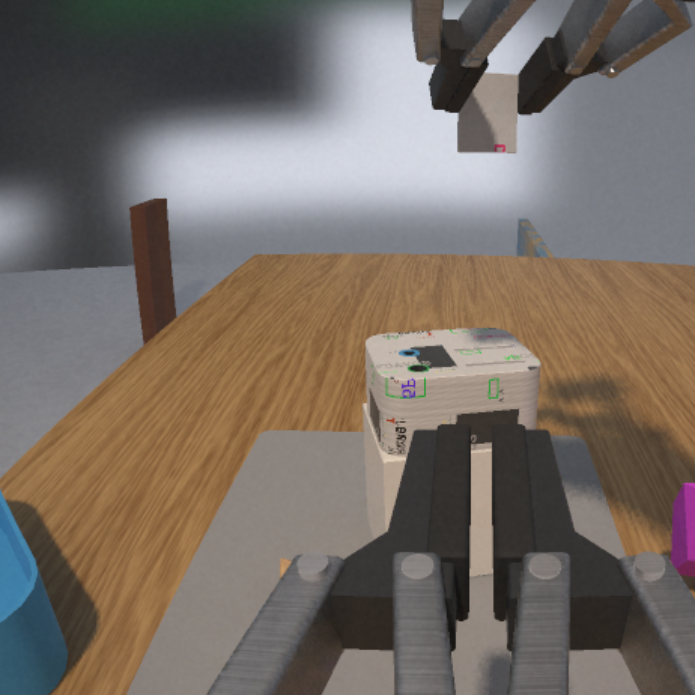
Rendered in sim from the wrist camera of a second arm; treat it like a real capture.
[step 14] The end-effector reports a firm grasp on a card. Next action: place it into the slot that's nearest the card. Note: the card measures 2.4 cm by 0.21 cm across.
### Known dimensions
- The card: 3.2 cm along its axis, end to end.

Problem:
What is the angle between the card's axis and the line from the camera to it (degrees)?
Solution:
89°

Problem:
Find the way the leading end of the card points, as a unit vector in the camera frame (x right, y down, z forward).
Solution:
[-0.02, 0.92, 0.38]

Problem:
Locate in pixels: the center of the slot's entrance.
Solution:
(483, 347)

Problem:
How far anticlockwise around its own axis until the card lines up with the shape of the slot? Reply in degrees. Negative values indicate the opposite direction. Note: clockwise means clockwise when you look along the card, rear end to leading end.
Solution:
-4

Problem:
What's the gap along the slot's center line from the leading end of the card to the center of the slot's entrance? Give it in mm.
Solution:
80.1 mm

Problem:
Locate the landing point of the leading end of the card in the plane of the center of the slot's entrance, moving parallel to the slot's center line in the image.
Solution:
(480, 344)

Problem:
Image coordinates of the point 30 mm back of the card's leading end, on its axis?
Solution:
(488, 77)

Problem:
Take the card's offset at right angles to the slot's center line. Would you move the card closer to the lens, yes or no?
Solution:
Yes

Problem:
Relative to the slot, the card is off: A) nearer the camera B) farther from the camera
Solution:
B

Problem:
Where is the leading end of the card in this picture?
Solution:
(487, 152)
